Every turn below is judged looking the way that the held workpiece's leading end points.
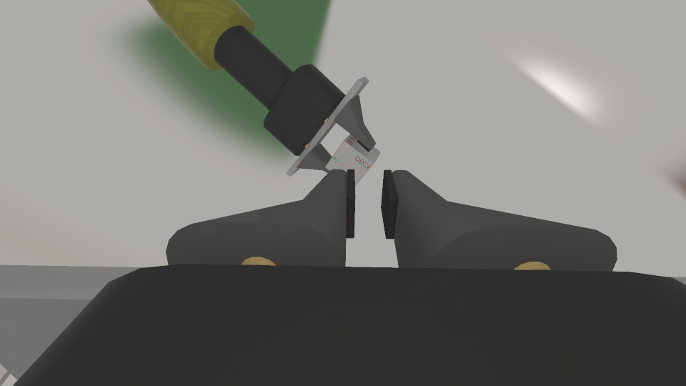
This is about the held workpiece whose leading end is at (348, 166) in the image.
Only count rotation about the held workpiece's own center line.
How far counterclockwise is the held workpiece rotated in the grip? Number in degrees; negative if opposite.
-5
